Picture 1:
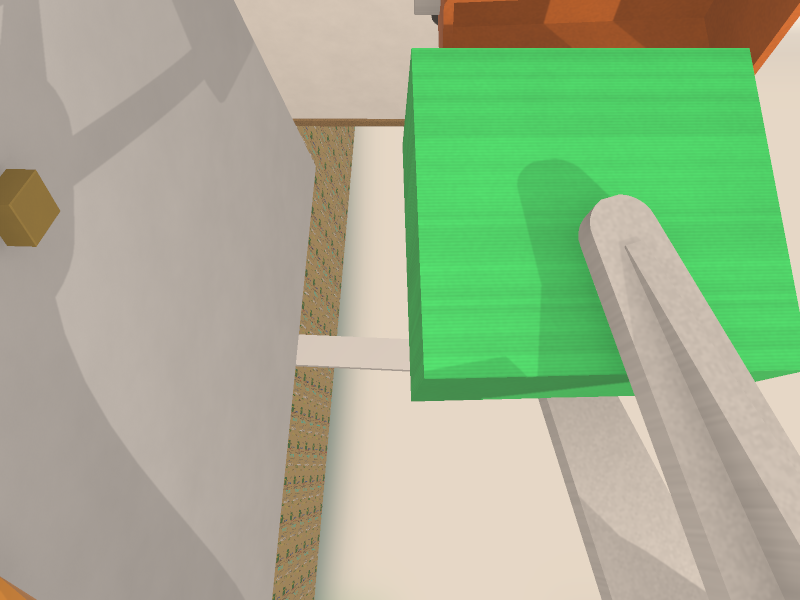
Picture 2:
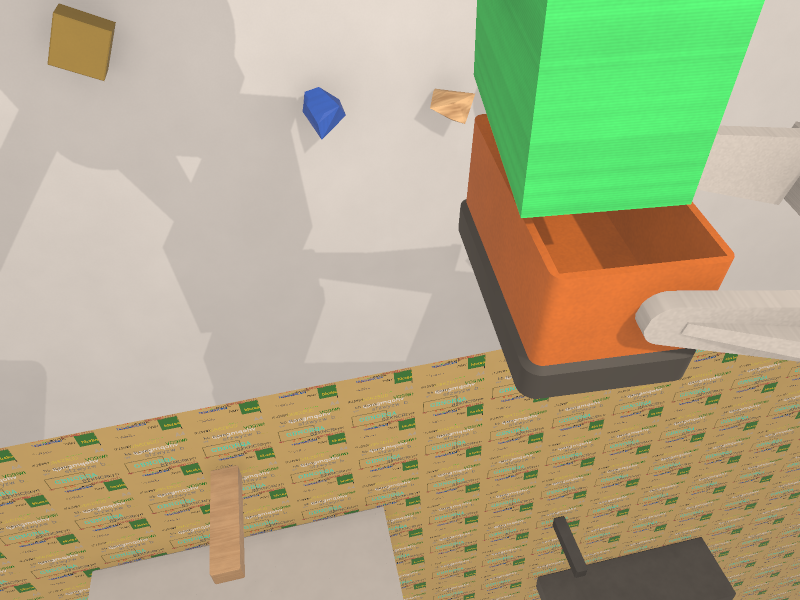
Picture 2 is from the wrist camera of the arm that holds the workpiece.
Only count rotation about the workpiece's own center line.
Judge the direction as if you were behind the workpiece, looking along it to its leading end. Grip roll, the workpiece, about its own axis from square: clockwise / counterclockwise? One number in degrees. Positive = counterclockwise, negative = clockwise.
4

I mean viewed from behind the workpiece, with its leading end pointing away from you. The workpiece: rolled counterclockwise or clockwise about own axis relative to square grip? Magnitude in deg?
4 degrees counterclockwise

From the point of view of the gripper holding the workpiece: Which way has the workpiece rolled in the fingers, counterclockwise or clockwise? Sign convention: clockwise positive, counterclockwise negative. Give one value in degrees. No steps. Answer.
-4

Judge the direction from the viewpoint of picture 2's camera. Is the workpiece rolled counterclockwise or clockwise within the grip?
counterclockwise

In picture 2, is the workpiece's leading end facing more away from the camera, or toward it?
away
